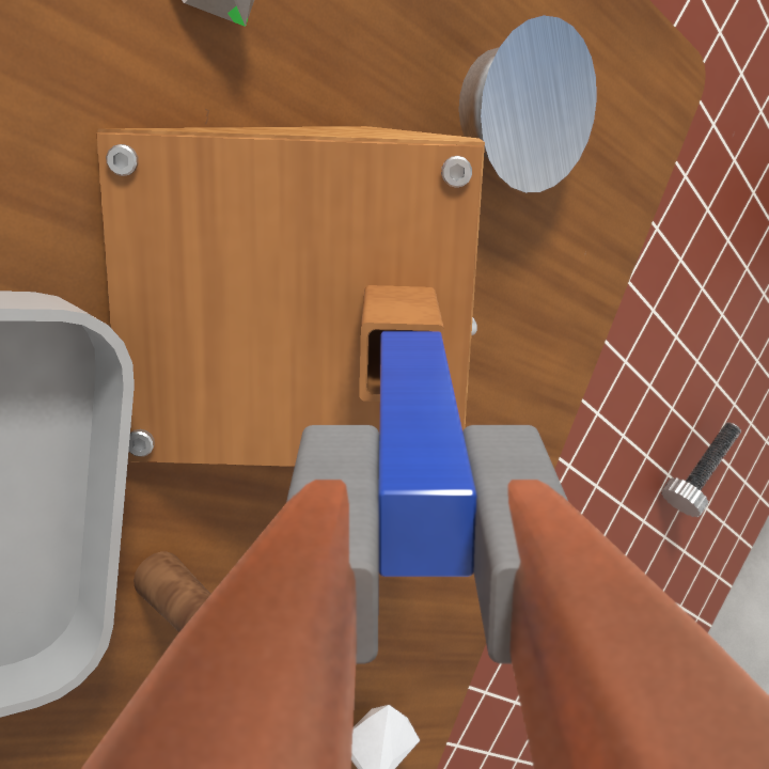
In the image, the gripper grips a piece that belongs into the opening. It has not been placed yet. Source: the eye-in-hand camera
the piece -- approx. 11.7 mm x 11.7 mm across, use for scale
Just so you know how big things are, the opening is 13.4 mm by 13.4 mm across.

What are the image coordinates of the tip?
[410, 359]
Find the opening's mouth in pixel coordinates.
[401, 363]
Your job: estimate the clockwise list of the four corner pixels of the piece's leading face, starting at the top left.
[380, 331], [441, 331], [440, 388], [380, 388]
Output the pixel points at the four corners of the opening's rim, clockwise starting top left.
[368, 330], [436, 332], [433, 396], [366, 394]
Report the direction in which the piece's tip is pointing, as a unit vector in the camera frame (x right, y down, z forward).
[0.00, -0.33, 0.94]
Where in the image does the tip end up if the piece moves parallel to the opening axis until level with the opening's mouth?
[410, 356]
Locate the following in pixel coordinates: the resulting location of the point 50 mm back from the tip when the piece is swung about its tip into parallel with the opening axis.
[420, 467]
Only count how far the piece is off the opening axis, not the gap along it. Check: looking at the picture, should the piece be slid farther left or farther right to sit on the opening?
Farther left
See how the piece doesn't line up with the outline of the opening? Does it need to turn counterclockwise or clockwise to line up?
clockwise
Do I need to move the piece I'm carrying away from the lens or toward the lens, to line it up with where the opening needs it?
I need to move it away from the lens.
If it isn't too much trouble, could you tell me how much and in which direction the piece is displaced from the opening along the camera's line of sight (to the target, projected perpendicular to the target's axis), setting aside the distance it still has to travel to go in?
1.4 mm toward the camera
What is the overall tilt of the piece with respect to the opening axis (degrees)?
0.0°
